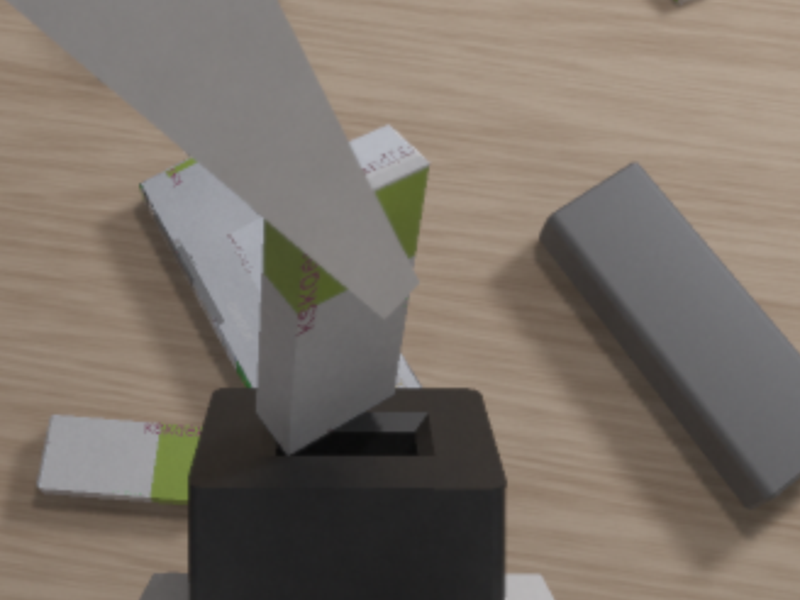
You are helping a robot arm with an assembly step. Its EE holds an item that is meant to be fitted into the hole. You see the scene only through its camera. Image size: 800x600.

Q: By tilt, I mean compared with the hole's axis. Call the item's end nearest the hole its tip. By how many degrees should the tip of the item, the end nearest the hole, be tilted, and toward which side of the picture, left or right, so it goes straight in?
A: 4° to the right
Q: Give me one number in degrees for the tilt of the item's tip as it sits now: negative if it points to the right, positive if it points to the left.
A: +4°
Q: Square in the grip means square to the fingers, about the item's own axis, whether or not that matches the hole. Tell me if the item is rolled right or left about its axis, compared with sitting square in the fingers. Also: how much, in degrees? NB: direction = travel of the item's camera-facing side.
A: 7° right
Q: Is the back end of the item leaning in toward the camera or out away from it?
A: toward
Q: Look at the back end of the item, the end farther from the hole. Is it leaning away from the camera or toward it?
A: Toward it
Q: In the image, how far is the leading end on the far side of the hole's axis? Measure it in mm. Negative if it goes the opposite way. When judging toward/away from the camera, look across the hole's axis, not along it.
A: 0.3
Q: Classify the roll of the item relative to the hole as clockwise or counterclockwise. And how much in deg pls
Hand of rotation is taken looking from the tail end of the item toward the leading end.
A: 37° counterclockwise
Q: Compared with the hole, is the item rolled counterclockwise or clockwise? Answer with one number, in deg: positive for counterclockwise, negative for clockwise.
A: 37
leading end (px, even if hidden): x=325, y=406
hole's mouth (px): x=346, y=432
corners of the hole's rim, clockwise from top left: x=278, y=417, x=414, y=417, x=419, y=449, x=274, y=448
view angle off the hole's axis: 65°
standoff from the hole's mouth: 2.8 mm
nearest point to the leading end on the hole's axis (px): x=346, y=408
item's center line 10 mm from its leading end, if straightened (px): x=325, y=319
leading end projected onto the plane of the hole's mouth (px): x=325, y=431
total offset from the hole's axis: 2.4 mm
